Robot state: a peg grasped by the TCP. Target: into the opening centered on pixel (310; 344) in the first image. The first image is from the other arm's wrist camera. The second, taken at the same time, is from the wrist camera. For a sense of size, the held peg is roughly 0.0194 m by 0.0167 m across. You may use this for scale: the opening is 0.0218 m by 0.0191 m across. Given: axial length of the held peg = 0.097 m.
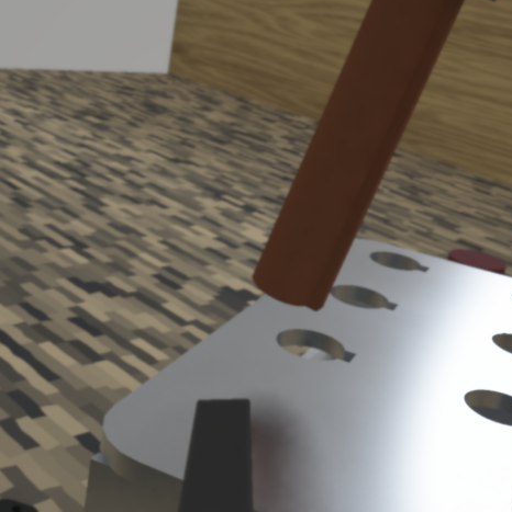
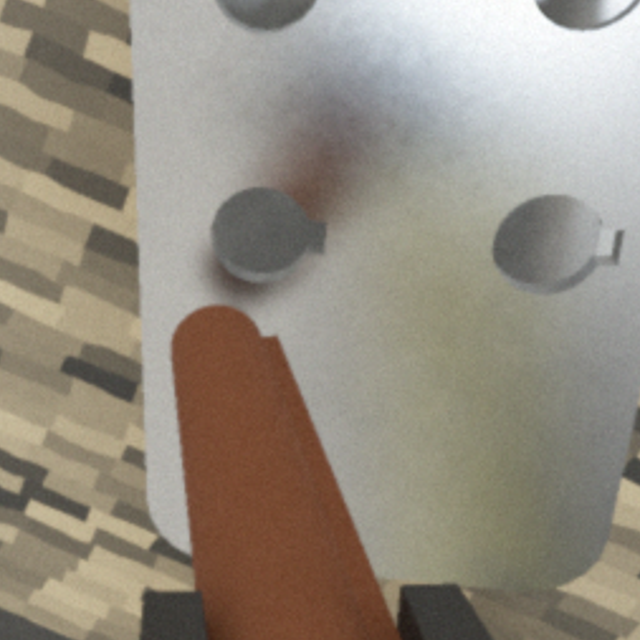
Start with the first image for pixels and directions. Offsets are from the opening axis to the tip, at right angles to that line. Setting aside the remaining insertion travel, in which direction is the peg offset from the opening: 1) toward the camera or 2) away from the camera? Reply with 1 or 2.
1

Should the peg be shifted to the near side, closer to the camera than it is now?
No

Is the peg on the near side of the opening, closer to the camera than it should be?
Yes

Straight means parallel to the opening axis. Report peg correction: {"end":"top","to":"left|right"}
{"end":"top","to":"left"}

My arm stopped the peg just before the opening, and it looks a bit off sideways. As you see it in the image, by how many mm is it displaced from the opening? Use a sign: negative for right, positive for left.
+10 mm

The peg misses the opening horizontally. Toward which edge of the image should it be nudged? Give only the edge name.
right
